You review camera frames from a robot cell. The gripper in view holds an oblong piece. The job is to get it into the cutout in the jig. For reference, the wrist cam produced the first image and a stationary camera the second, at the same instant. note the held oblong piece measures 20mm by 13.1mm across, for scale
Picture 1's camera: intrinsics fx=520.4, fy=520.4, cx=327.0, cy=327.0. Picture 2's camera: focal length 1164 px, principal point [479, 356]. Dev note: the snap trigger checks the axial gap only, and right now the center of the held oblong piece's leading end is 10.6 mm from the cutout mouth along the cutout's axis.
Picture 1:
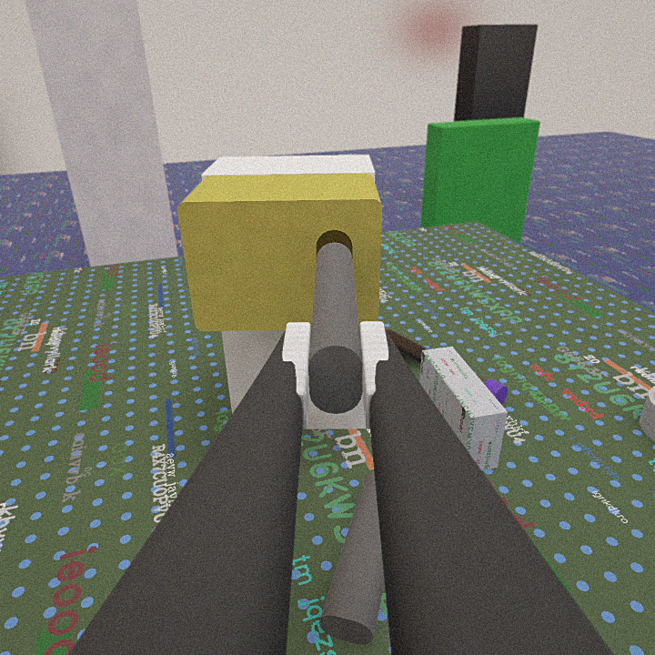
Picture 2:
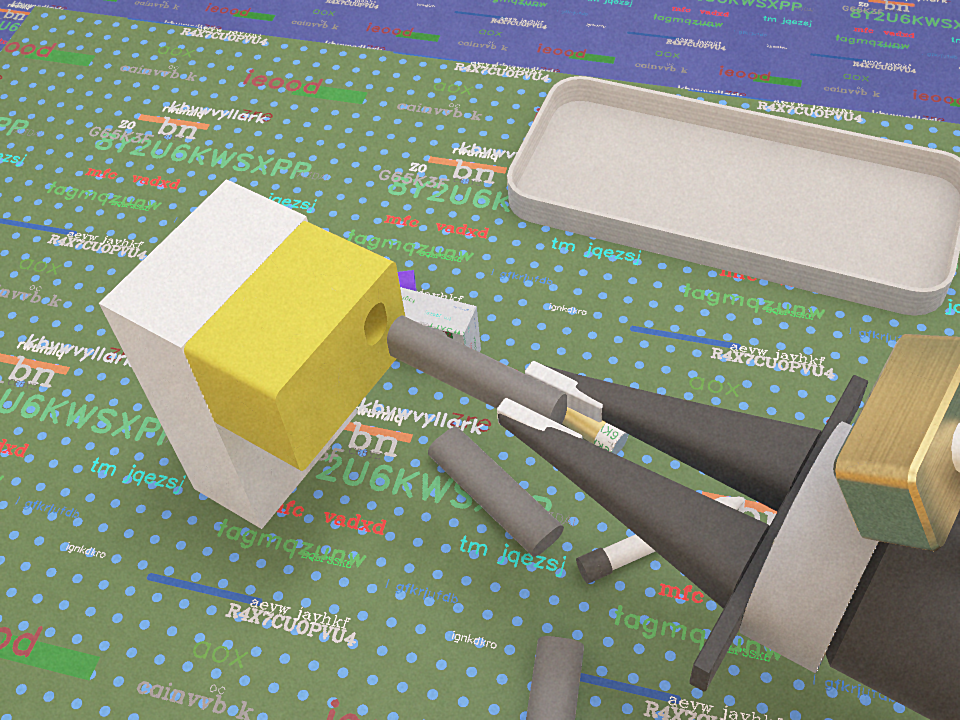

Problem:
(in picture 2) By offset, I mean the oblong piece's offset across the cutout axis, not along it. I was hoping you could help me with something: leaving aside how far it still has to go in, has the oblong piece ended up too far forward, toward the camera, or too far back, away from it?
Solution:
back

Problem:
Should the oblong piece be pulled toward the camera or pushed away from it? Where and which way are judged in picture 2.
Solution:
pulled
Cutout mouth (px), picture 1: [334, 256]
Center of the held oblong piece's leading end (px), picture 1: [334, 268]
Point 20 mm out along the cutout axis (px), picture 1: [334, 276]
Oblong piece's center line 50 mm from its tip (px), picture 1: [335, 334]
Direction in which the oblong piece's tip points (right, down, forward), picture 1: [0.01, -0.47, 0.88]
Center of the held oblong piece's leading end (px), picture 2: [397, 336]
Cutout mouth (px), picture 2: [375, 324]
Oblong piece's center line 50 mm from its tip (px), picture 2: [504, 388]
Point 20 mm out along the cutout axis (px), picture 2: [416, 344]
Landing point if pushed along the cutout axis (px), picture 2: [376, 325]
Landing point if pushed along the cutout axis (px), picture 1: [334, 258]

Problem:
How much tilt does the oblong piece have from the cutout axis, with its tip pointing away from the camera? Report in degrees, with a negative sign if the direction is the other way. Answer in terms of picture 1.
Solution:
0
